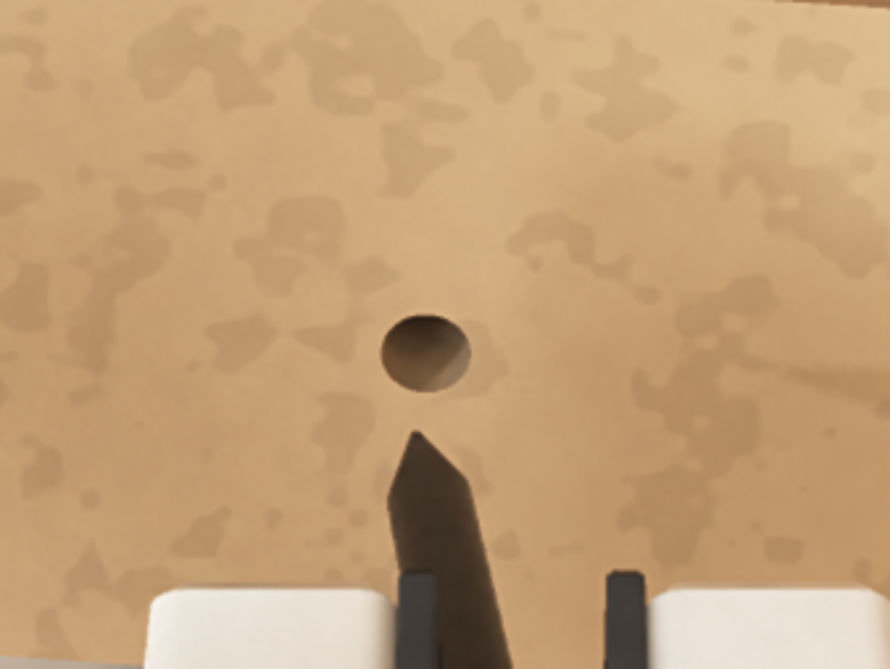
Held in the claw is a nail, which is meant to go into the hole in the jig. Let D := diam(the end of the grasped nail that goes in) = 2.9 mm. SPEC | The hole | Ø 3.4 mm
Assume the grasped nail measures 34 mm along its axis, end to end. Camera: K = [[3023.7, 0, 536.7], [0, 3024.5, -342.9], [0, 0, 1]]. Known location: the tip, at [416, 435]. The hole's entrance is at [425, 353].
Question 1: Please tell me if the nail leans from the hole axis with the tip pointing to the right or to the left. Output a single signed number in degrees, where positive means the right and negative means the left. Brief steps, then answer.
Tip at [416, 435]
10 mm back along its center line: [449, 595]
If it were straight, that would be at [403, 617]
The difference has a component of 44.0 px to the right
At about 31.83 px/mm, that's 44.0 / 31.83 = 1.4 mm
Its rear end leans asin(1.4 / 10) = 8° that way, so its tip points to the left
Answer: -8

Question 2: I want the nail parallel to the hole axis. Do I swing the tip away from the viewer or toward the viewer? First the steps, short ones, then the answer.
If it were straight, the nail would be seen about 34° from end-on
It's seen about 30° from end-on
Its rear end leans 34 - 30 = 4° toward the viewer, so its tip points away from the viewer
Answer: Toward

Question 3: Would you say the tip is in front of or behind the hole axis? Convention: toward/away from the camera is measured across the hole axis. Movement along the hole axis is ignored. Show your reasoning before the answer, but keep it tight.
Tip at [416, 435], hole at [425, 353]
Gap along the axis ≈ 9.4 mm
Pushed straight in, it lands at [425, 291]
Its miss has a component of 62.0 px toward the viewer
Scale that way ≈ 23.15 px/mm
Offset = 62.0 / 23.15 = 2.7 mm
Answer: In front

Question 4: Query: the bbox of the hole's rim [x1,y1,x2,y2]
[380, 314, 470, 392]

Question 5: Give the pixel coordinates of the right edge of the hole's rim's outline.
[470, 356]

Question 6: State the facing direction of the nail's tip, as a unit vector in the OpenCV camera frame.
[-0.14, -0.26, 0.96]

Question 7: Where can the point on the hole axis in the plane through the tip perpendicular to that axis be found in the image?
[416, 501]
